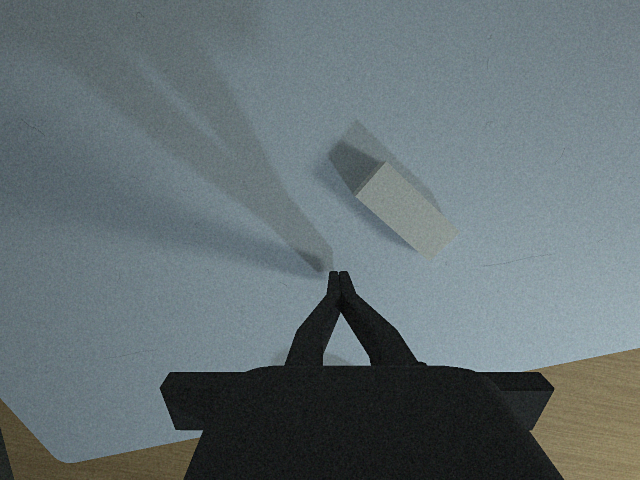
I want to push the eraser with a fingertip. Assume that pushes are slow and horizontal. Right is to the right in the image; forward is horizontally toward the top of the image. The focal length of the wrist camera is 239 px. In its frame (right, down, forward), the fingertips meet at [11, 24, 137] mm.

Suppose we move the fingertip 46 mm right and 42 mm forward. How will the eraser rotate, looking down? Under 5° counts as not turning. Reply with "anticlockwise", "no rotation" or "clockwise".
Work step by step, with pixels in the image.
The push goes from [338, 281] to [428, 208].
In the image, it goes mostly right.
The center of mass is at [405, 212].
The push's line passes below the center of mass.
Pushing right, below the center of mass, turns it counterclockwise.
Answer: anticlockwise

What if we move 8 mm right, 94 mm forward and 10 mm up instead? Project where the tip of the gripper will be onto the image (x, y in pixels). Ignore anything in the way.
[364, 90]
